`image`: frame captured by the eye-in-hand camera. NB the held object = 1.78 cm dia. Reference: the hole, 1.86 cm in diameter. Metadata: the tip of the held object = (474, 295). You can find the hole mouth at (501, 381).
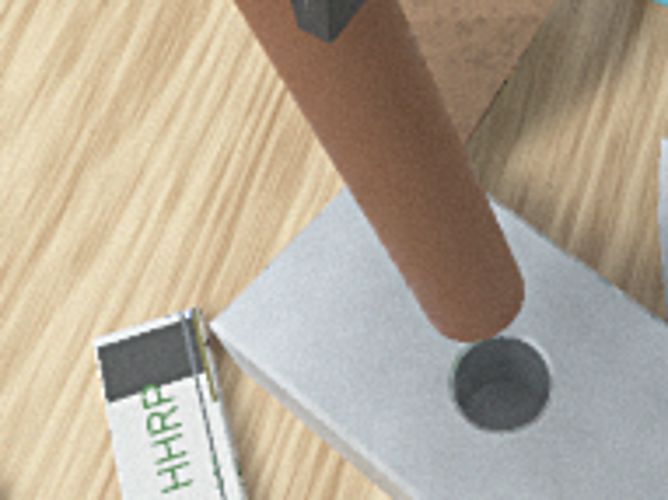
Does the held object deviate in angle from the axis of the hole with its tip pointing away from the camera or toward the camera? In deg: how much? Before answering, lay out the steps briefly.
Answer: Tip at (474, 295)
50 mm back along its center line: (382, 121)
If it were straight, that would be at (454, 159)
The difference has a component of 51.9 px away from the camera
At about 6.4 px/mm, that's 51.9 / 6.4 = 8.1 mm
Its top leans asin(8.1 / 50) = 9° that way, so its tip points toward the camera
Answer: toward, 9°
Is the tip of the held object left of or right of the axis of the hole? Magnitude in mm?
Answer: left, 2.9 mm
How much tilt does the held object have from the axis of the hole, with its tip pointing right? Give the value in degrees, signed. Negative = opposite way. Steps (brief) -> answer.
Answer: Tip at (474, 295)
50 mm back along its center line: (382, 121)
If it were straight, that would be at (454, 159)
The difference has a component of 67.8 px left
At about 7.35 px/mm, that's 67.8 / 7.35 = 9.2 mm
Its top leans asin(9.2 / 50) = 11° that way, so its tip points right
Answer: 11
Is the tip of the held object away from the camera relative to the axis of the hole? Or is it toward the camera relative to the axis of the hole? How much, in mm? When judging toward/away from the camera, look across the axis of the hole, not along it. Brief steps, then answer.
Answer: Tip at (474, 295), hole at (501, 381)
Gap along the axis ≈ 29.2 mm
Pushed straight in, it lands at (482, 351)
Its miss has a component of 32.3 px away from the camera
Scale that way ≈ 5.02 px/mm
Offset = 32.3 / 5.02 = 6.4 mm
Answer: away, 6.4 mm
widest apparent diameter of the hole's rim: 98 px
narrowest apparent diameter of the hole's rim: 94 px
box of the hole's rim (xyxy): [453, 334, 550, 429]
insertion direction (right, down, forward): [0.03, 0.46, 0.89]
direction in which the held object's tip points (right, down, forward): [0.23, 0.56, 0.79]
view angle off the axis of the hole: 18°
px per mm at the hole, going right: 5.3
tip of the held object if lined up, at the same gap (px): (496, 328)
